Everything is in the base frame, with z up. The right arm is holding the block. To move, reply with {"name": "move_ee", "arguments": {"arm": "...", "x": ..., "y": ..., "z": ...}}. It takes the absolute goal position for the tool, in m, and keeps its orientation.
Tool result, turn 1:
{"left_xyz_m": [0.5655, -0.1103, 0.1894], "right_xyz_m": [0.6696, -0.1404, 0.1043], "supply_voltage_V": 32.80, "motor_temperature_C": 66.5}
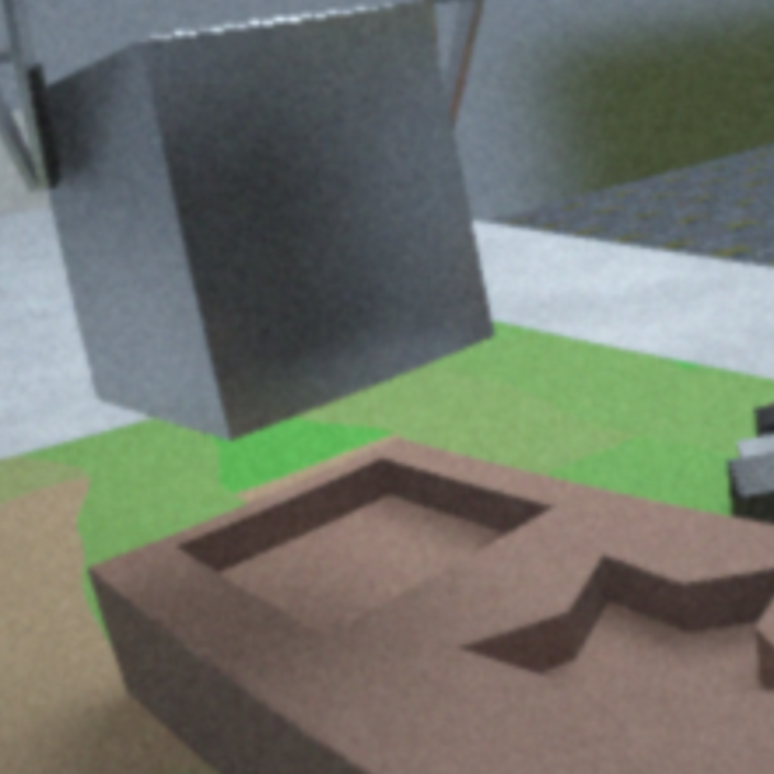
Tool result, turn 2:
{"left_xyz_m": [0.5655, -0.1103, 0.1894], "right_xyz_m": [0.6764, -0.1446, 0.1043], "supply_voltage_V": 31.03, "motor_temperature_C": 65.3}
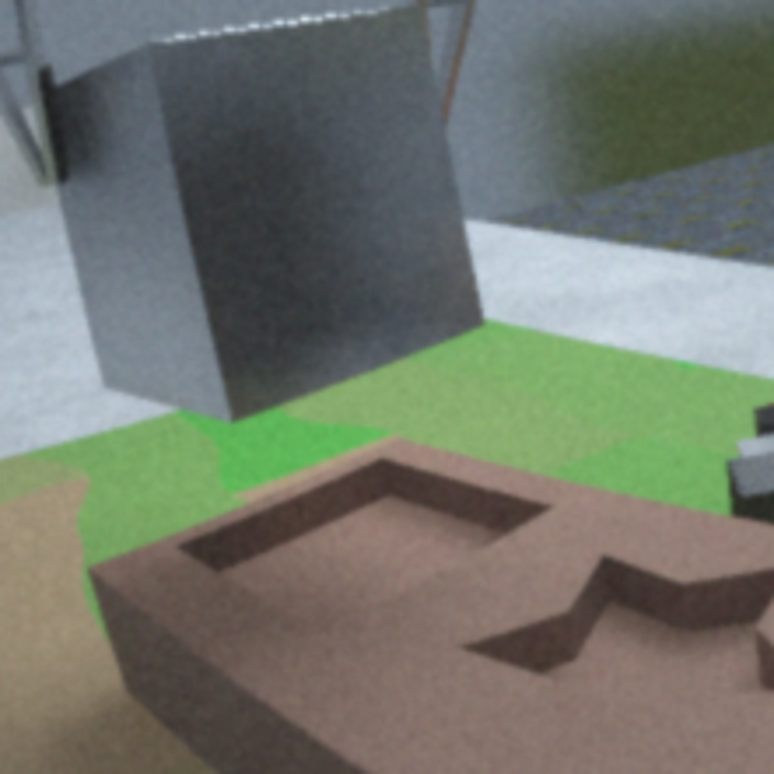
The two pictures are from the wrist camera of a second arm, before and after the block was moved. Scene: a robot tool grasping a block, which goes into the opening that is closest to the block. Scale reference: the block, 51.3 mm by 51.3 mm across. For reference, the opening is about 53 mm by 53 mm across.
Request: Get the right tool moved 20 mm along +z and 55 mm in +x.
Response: {"name": "move_ee", "arguments": {"arm": "right", "x": 0.7314, "y": -0.1446, "z": 0.1243}}
